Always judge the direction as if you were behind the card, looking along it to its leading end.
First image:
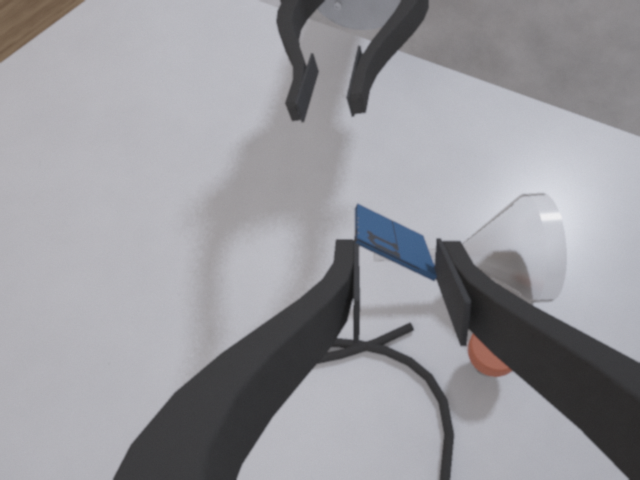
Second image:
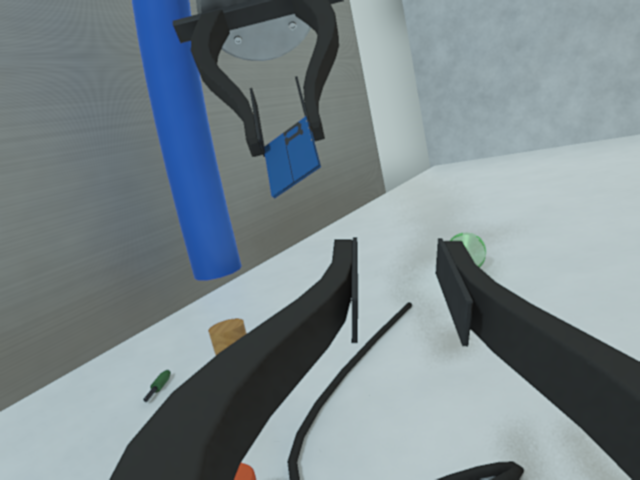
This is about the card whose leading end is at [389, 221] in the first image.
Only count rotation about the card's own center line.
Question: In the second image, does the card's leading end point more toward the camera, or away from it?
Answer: toward
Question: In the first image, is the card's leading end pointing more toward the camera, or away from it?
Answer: away
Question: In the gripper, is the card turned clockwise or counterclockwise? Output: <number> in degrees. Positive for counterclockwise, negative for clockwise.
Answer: -26
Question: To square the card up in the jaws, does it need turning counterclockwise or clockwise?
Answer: counterclockwise
